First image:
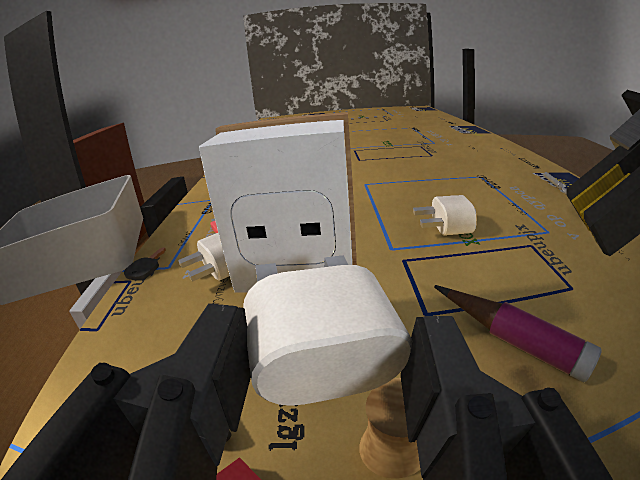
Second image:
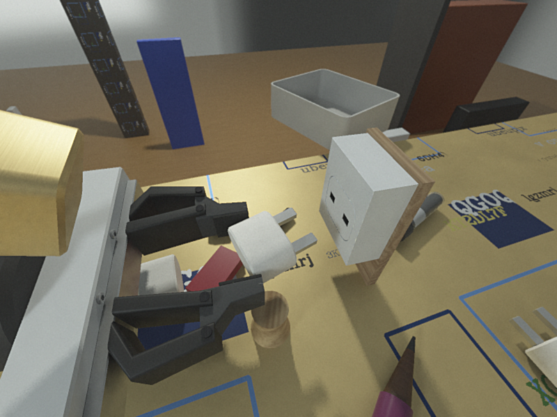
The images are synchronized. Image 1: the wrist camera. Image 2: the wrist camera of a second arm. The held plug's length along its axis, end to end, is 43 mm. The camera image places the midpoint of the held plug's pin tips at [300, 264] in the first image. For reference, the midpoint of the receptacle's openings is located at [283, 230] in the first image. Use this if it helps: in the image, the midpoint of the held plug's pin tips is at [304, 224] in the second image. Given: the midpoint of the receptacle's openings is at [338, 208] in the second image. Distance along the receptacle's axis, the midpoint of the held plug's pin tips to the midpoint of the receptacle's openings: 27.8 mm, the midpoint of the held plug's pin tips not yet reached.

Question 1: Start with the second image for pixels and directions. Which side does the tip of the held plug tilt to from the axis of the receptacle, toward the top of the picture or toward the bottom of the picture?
up

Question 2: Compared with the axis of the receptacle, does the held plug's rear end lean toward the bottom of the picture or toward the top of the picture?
down

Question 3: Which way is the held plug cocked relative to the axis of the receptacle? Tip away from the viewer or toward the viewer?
away

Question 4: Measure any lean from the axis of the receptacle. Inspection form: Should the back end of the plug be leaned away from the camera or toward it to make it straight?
The back end should be leaned 8° away from the camera.

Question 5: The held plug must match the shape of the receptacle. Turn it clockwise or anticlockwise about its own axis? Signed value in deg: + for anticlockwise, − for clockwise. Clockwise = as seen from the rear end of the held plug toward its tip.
+7

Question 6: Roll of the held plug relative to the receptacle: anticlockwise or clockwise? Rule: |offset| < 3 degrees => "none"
clockwise

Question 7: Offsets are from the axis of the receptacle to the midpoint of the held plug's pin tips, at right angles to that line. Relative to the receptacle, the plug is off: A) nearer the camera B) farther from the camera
A

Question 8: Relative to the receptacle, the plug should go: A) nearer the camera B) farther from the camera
B

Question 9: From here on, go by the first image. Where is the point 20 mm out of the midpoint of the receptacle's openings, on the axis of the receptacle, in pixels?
[274, 257]

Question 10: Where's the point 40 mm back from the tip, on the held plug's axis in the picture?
[333, 363]

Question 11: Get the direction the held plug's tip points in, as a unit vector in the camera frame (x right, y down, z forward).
[-0.24, -0.50, 0.83]

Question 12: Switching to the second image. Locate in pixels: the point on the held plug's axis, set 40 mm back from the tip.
[246, 254]

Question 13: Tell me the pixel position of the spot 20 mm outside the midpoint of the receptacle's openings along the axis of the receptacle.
[310, 212]

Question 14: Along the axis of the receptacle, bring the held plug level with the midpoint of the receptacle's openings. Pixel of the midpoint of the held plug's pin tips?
[345, 217]

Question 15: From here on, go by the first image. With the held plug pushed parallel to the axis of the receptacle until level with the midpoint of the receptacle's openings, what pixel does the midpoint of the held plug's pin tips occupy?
[308, 225]
